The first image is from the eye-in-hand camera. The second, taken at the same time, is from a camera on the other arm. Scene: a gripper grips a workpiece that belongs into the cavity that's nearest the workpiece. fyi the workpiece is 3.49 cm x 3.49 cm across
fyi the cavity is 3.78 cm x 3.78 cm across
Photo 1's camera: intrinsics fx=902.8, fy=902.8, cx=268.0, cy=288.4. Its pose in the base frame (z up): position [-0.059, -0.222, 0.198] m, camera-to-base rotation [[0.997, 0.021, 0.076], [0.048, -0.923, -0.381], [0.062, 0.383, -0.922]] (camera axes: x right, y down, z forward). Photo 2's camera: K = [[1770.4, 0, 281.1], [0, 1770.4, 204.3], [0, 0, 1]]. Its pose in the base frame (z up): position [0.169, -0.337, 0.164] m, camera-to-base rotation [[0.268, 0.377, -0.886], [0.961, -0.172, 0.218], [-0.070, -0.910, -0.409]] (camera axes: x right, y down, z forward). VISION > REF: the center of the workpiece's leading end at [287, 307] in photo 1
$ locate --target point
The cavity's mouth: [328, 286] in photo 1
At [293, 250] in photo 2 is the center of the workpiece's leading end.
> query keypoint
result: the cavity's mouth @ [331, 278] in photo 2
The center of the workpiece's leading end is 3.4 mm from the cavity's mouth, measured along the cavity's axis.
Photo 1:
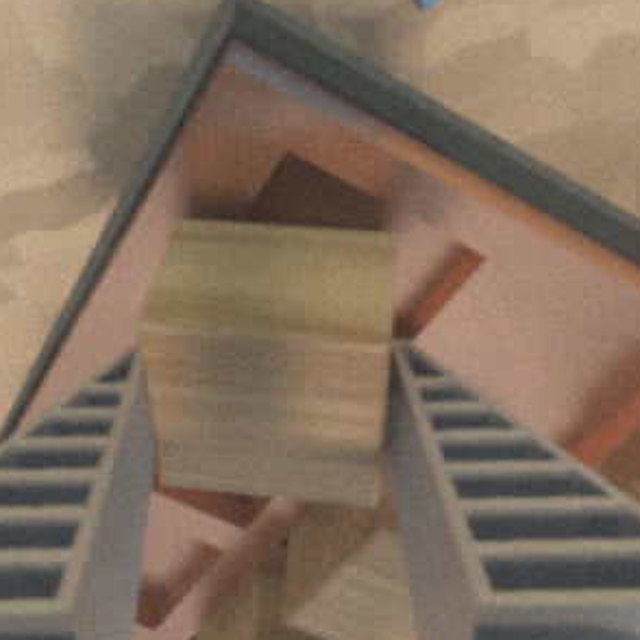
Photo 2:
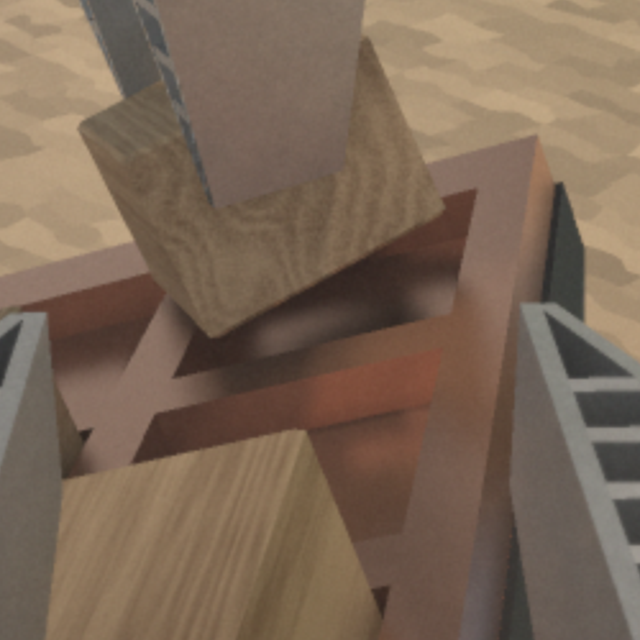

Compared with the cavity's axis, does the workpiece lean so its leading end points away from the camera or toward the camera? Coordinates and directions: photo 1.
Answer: Toward

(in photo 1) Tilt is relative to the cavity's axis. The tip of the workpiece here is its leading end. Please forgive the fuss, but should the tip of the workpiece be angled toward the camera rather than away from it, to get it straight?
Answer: No

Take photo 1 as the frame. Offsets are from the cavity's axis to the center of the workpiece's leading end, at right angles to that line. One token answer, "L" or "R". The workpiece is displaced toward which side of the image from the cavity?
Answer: L

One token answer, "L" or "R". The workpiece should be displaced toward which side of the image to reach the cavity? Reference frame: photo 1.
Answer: R

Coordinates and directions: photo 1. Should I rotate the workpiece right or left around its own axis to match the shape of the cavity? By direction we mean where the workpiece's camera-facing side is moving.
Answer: Right

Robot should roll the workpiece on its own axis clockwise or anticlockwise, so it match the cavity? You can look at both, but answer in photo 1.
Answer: clockwise

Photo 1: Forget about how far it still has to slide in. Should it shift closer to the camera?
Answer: Yes

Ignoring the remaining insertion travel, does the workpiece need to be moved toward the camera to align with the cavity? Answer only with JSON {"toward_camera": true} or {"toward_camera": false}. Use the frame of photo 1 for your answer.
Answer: {"toward_camera": true}
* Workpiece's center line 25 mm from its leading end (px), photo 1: [264, 418]
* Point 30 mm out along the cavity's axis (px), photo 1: [322, 411]
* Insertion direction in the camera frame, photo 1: [0.08, -0.60, 0.80]
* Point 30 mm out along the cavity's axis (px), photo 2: [254, 78]
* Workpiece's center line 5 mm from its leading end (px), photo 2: [278, 219]
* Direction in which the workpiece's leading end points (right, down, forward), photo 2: [0.41, 0.87, 0.28]
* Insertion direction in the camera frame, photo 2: [0.34, 0.88, 0.34]
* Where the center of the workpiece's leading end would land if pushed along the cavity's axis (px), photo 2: [302, 272]
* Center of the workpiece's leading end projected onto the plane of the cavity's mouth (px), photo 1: [288, 295]

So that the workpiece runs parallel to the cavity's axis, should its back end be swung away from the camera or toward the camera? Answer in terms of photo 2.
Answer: Toward
